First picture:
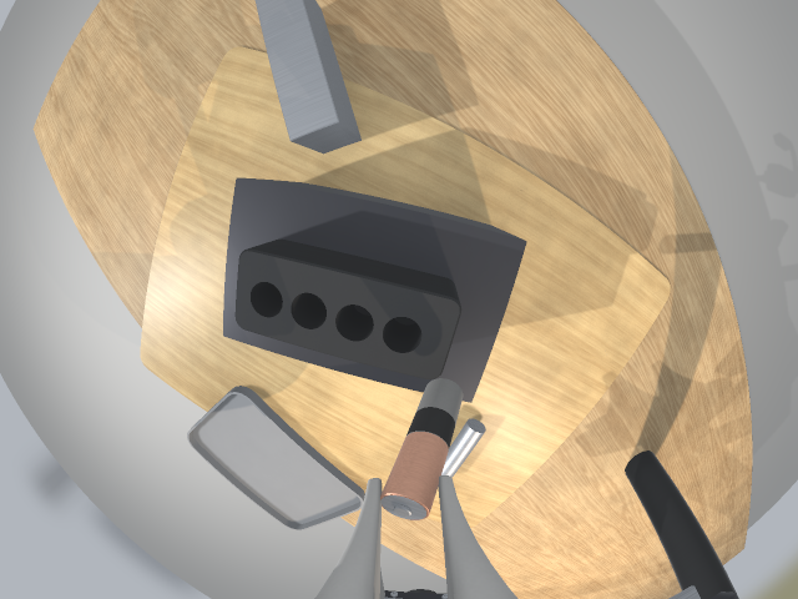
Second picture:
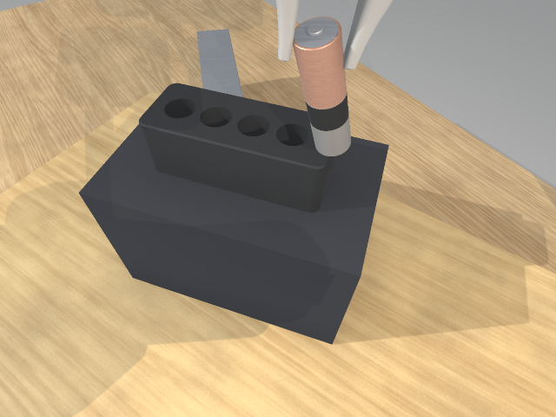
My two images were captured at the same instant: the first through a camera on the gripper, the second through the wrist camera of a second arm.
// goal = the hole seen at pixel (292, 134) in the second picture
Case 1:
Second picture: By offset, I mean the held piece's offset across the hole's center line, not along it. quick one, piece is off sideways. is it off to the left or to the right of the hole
to the right
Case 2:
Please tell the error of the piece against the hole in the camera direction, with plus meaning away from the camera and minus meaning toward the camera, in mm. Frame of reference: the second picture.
-17 mm
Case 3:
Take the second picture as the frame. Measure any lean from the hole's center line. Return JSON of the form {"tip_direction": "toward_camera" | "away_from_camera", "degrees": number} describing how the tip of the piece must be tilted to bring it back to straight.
{"tip_direction": "toward_camera", "degrees": 10}
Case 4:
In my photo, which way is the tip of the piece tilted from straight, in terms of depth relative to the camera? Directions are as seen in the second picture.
Away from the camera
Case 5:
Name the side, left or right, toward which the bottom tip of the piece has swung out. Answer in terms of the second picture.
right
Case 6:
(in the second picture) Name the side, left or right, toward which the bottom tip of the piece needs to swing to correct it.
left
